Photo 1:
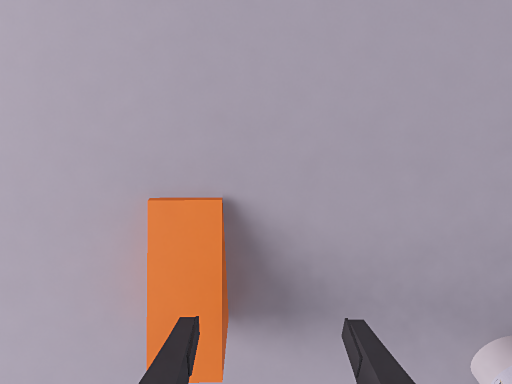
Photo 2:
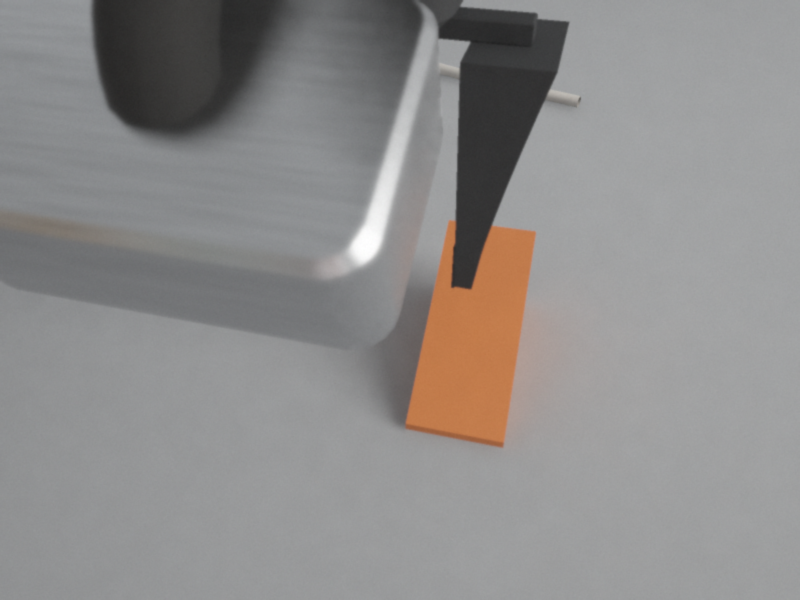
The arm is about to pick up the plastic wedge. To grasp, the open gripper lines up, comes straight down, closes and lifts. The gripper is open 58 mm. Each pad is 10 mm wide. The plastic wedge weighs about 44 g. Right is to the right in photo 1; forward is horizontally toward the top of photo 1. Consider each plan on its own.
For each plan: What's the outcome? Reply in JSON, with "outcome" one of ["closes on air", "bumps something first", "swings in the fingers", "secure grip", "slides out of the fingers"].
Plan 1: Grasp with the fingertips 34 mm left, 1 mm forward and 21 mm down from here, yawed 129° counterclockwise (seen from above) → {"outcome": "bumps something first"}
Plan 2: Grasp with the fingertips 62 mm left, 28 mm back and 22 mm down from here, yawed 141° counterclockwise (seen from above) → {"outcome": "slides out of the fingers"}
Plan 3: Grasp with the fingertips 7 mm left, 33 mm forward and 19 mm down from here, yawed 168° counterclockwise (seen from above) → {"outcome": "closes on air"}
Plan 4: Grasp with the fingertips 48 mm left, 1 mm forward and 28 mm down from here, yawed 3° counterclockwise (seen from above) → {"outcome": "secure grip"}
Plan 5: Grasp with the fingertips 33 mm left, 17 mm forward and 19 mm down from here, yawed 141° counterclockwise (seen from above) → {"outcome": "slides out of the fingers"}
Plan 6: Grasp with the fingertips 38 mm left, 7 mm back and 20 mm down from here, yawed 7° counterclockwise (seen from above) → {"outcome": "secure grip"}
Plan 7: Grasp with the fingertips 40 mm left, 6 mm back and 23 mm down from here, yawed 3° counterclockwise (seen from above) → {"outcome": "secure grip"}
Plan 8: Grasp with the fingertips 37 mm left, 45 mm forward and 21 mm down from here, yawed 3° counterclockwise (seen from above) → {"outcome": "closes on air"}
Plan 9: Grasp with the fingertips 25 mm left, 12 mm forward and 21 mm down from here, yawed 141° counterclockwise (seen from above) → {"outcome": "slides out of the fingers"}
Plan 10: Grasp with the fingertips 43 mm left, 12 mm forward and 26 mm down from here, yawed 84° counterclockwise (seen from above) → {"outcome": "bumps something first"}
